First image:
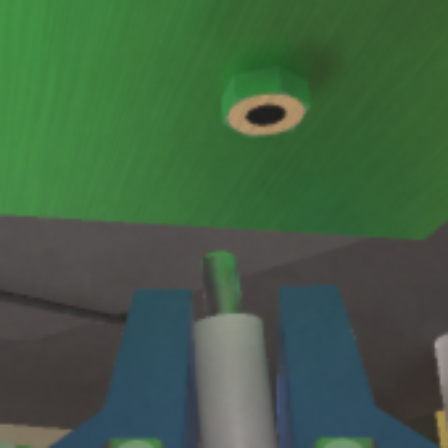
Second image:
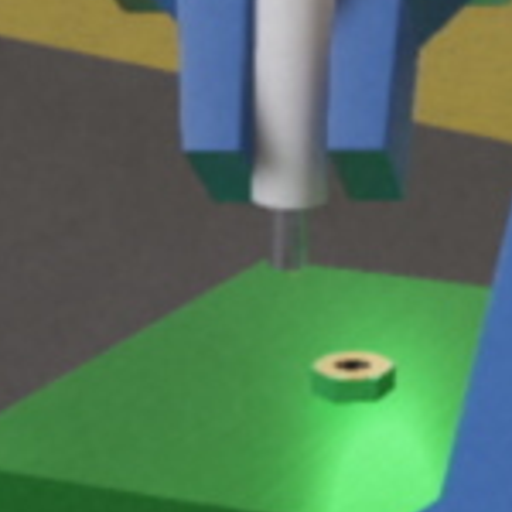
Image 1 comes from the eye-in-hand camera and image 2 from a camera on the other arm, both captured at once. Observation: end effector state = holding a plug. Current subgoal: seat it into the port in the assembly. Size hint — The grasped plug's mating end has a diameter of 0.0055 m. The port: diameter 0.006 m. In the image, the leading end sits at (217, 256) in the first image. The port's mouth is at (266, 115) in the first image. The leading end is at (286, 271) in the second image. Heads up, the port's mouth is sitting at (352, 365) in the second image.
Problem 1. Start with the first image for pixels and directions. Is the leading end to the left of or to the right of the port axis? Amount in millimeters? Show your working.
Leading end at (217, 256), port at (266, 115)
Gap along the axis ≈ 17.6 mm
Pushed straight in, it lands at (211, 153)
Its miss has a component of 57.3 px to the left
Scale that way ≈ 6.67 px/mm
Offset = 57.3 / 6.67 = 8.6 mm
Answer: 8.6 mm left
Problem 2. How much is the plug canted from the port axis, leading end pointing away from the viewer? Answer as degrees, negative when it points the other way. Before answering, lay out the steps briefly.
If it were straight, the plug would be seen about 68° from end-on
It's seen about 67° from end-on
Its tail end leans 68 - 67 = 1° toward the viewer, so its leading end points away from the viewer
Answer: +1
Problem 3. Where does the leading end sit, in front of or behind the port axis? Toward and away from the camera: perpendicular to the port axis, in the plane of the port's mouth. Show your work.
The first image: leading end at (217, 256), port at (266, 115)
The second image: leading end at (286, 271), port at (352, 365)
Let g be the gap along the axis, d the offset away from the first image's camera, and s the offset to the right in the first image
s ≈ -8.6 mm
In the first image it looks 19.9 mm out along the axis: 0.86 g + 0.51 d + 0.02 s = 19.9
In the second image it looks 13.7 mm out along the axis: 0.94 g - 0.33 d - 0.03 s = 13.7
Solving: g = 17.7 mm, d = 9.6 mm
Answer: Behind
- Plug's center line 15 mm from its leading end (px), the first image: (228, 352)
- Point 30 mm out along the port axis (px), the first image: (282, 309)
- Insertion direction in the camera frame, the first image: [-0.03, -0.94, 0.33]
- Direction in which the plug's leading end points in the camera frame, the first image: [-0.08, -0.94, 0.34]
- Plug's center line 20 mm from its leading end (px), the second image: (291, 137)
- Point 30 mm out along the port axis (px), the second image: (351, 173)
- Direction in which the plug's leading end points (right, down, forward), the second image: [-0.07, 0.96, 0.27]
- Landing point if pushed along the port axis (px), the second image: (288, 386)
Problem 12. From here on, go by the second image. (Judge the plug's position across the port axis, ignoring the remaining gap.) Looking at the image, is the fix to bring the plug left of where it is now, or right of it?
The fix is to bring it right.
